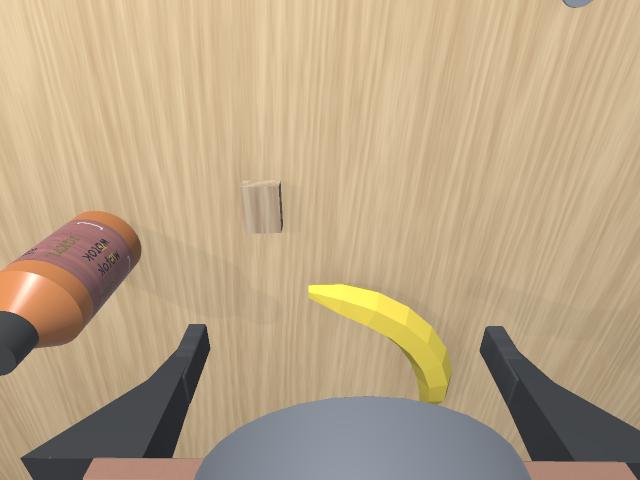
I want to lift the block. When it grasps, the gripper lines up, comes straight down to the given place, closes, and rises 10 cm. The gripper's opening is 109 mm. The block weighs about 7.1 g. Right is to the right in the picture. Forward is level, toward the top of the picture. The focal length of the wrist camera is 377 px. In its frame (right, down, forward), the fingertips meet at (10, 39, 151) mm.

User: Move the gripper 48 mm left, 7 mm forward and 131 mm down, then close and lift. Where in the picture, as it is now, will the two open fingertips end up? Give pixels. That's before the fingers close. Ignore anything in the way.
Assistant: (188, 198) and (344, 199)

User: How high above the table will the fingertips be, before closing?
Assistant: 6 mm

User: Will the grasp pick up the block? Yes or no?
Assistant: Yes
